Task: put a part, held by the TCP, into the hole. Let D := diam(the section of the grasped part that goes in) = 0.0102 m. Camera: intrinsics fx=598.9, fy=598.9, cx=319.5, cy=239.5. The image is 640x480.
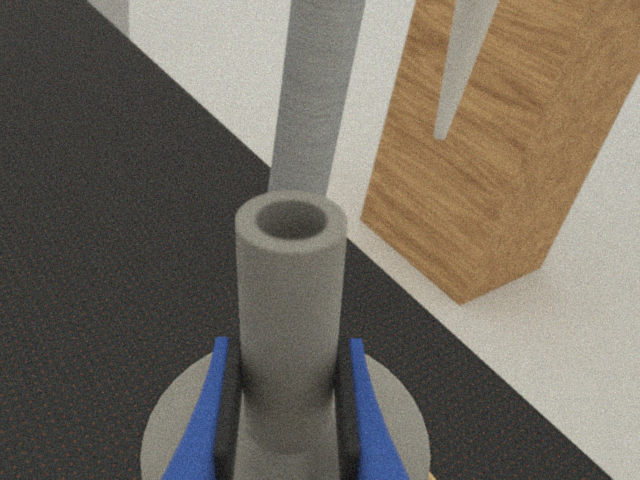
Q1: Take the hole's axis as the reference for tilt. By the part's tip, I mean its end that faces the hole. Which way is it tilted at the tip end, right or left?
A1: left
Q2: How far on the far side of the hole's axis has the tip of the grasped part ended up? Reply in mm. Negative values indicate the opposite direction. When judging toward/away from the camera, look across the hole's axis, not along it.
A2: 17.3
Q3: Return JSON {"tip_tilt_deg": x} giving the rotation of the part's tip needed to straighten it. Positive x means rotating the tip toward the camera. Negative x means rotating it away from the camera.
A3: {"tip_tilt_deg": 5}
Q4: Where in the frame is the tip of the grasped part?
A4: (439, 136)
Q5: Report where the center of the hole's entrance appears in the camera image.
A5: (291, 219)
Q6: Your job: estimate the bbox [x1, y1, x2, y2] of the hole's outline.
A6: [255, 200, 327, 240]
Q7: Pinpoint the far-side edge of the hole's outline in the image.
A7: (297, 200)
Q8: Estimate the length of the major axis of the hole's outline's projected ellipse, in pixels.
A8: 73 px
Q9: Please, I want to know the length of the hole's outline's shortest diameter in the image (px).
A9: 40 px
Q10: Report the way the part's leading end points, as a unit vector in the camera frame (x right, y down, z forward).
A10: [-0.11, 0.75, 0.65]
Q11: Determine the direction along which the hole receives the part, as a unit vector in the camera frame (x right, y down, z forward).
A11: [-0.04, 0.81, 0.58]
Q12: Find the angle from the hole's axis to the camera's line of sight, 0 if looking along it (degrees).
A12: 56 deg
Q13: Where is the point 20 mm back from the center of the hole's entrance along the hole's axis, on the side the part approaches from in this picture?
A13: (294, 100)
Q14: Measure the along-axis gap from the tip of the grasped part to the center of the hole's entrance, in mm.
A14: 8.6 mm
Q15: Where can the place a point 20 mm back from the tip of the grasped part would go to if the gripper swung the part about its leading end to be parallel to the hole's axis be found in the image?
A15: (460, 16)
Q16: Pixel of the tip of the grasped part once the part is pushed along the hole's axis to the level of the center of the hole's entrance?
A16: (431, 179)
